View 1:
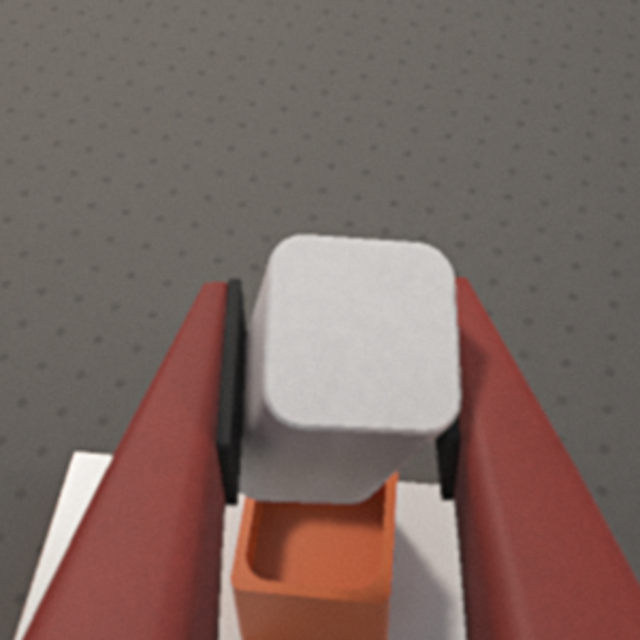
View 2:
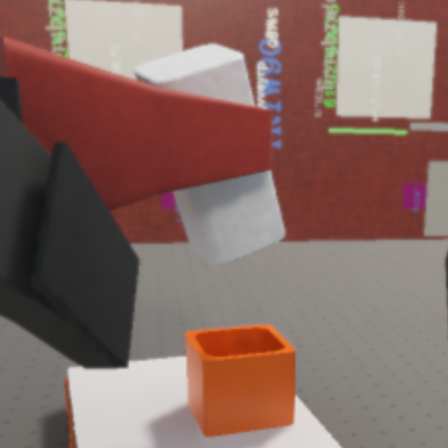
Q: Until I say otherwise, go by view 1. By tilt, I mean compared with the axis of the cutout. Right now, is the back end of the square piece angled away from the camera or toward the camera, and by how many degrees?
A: Toward the camera, 19 degrees
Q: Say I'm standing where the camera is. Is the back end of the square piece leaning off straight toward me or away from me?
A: Toward
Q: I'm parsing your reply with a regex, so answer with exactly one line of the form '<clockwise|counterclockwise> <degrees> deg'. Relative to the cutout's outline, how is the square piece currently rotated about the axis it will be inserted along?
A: counterclockwise 7 deg
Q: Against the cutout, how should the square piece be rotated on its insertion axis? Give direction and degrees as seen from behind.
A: Clockwise 7°
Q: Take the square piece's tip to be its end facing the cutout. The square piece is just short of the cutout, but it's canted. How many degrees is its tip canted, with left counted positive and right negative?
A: +9°
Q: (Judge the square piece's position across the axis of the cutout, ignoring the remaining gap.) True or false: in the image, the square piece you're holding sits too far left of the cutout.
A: True
